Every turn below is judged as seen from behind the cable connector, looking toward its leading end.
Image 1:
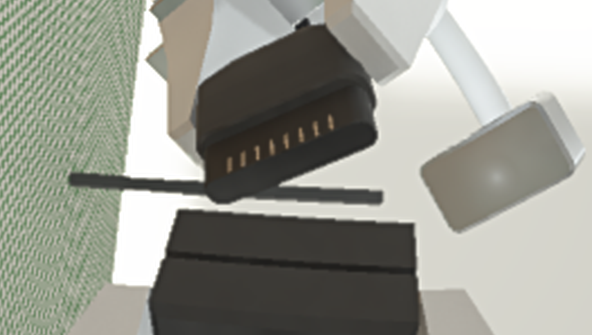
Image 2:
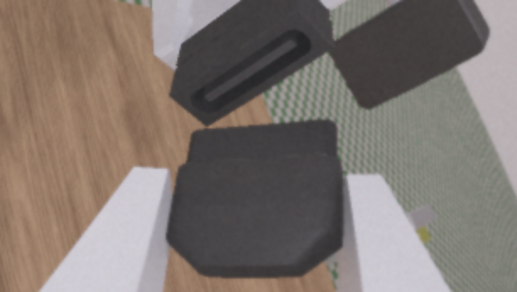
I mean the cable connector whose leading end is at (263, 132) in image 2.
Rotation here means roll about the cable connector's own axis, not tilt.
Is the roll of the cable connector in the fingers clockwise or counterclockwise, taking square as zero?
counterclockwise
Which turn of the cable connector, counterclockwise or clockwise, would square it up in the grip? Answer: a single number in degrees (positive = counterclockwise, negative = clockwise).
-14.8
